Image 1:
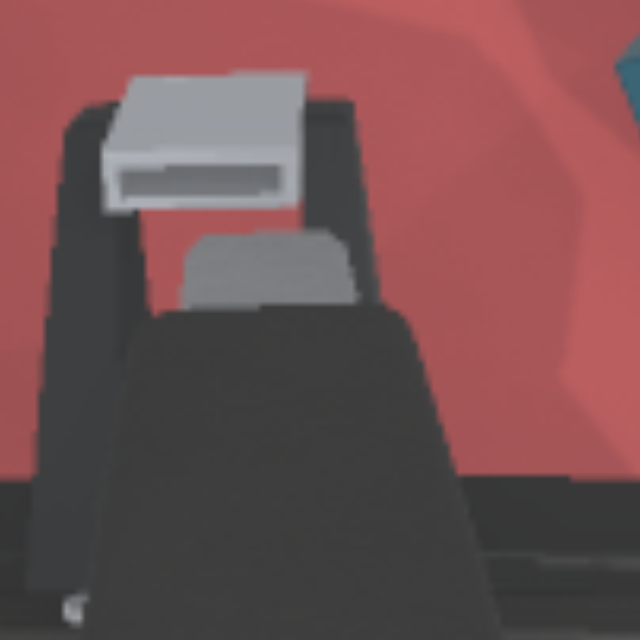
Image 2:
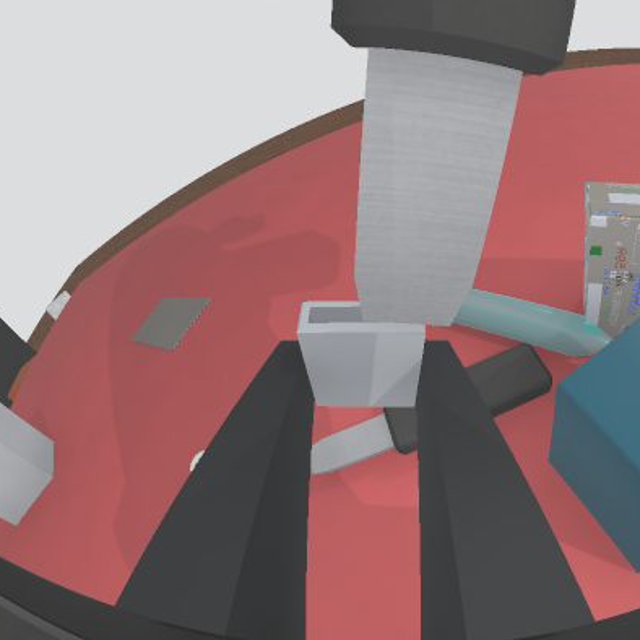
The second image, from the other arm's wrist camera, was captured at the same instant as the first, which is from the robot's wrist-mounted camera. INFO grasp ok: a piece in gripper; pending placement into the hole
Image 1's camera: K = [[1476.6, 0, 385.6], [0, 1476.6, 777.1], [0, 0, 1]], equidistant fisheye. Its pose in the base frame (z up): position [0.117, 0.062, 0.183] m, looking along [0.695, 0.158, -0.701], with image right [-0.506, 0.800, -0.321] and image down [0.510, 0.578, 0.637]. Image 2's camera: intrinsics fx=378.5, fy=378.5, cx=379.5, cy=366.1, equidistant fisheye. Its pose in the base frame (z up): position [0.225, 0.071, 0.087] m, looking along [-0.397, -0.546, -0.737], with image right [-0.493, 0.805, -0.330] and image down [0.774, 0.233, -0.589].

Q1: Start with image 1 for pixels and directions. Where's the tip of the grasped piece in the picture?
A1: [265, 237]
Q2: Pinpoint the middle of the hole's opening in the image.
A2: [199, 180]
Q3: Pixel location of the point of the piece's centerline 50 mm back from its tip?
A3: [275, 430]
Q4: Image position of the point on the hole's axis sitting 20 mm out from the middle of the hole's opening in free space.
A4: [178, 263]
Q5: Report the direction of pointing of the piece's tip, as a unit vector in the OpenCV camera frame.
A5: [-0.09, -0.61, 0.79]
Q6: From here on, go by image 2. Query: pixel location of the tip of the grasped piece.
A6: [406, 321]
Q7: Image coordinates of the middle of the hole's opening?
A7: [361, 314]
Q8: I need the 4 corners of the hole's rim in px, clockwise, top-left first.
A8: [310, 307], [413, 306], [414, 322], [307, 323]
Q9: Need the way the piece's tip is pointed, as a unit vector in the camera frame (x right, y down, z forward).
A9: [-0.08, 0.69, 0.72]
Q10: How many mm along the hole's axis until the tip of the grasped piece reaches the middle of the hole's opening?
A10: 4 mm
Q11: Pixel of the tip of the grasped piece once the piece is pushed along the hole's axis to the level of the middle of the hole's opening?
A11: [405, 338]
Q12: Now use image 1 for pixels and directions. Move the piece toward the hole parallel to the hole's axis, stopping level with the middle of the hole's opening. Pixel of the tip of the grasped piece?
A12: [267, 221]
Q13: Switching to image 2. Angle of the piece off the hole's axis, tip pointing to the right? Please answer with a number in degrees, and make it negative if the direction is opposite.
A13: -4
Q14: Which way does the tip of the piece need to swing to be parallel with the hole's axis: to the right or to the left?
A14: Right
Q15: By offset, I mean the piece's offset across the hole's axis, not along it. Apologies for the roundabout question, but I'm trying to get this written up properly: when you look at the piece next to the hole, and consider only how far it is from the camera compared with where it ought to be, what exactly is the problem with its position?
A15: It's too close to the camera
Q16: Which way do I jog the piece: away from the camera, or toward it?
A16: away
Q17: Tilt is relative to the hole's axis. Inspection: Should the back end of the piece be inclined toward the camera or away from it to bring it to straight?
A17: The back end should be inclined 9° toward the camera.
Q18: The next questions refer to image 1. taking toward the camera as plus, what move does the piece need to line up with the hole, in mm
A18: +3 mm
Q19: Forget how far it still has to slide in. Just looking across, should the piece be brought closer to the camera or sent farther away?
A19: closer
